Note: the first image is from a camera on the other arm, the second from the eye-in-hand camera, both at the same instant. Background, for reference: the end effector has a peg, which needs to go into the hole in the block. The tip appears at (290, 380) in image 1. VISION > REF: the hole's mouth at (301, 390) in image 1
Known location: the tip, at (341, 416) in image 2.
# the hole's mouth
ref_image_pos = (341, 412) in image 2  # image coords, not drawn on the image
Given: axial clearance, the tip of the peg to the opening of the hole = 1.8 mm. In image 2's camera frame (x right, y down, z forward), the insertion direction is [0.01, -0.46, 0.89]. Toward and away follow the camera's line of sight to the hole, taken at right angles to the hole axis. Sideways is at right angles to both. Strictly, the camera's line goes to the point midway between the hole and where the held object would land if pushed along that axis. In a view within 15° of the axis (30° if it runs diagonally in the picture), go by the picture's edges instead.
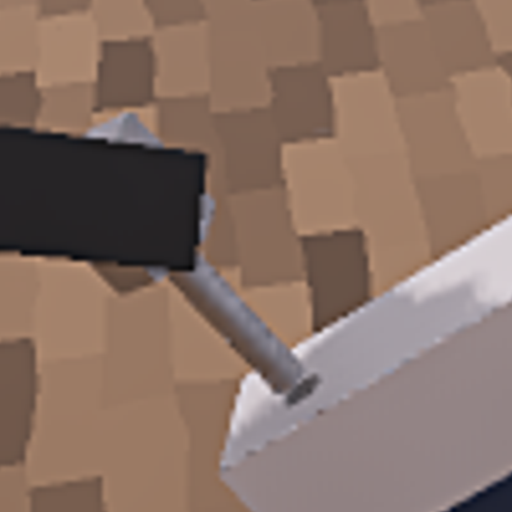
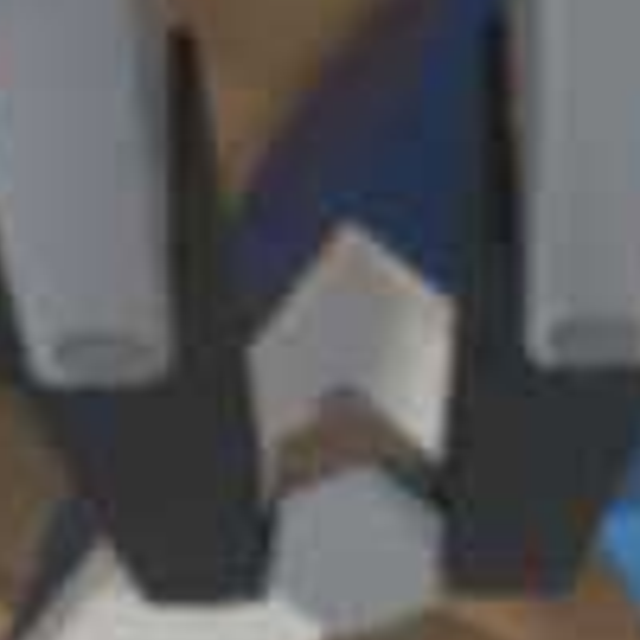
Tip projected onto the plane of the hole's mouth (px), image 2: (341, 410)
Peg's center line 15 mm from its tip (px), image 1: (201, 285)
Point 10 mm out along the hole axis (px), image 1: (246, 326)
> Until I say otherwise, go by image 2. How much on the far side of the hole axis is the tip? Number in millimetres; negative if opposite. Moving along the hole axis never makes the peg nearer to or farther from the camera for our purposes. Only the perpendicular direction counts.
-0.2
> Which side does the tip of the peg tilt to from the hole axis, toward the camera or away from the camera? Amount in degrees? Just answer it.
Away, 2°
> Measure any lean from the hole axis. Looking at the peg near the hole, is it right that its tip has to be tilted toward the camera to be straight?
Yes
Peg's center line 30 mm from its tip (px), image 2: (354, 530)
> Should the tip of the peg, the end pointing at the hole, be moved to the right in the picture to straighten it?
Yes
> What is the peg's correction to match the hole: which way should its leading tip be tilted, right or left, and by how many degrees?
Right, 2 degrees
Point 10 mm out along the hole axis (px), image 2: (342, 449)
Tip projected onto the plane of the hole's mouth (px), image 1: (300, 392)
